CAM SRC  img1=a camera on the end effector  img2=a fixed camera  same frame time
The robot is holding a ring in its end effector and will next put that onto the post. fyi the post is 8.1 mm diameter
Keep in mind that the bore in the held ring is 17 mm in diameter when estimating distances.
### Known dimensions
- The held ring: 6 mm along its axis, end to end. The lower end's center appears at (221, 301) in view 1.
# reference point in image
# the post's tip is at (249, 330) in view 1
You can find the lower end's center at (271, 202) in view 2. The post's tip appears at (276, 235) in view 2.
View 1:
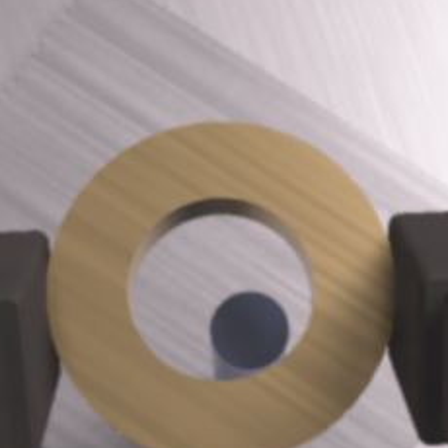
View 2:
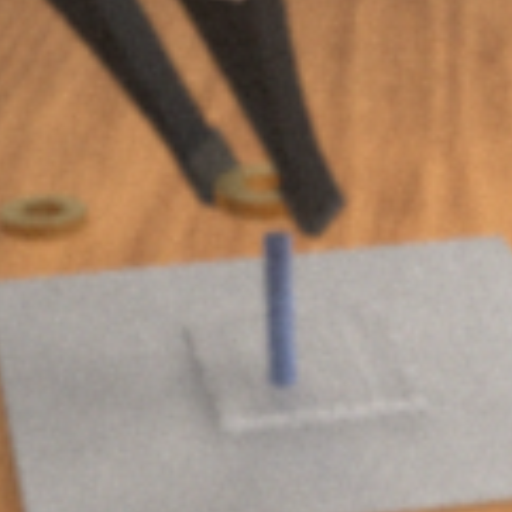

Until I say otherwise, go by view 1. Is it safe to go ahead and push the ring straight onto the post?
Yes. It's lined up and straight, so guide it straight on.
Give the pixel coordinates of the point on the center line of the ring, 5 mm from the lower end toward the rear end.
(221, 290)
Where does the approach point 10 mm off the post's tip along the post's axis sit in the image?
(251, 310)
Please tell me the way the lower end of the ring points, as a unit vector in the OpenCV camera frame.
[0.01, 0.19, 0.98]
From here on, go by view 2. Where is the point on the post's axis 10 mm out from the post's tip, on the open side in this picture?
(275, 202)
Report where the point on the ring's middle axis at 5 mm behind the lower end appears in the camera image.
(270, 185)
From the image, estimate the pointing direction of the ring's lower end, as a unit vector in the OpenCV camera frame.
[0.00, 0.87, 0.50]
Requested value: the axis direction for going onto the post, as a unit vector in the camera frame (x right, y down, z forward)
[0.00, 0.87, 0.50]
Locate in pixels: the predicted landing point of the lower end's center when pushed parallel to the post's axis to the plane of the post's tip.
(272, 232)
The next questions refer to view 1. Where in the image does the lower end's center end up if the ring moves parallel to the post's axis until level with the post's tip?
(222, 319)
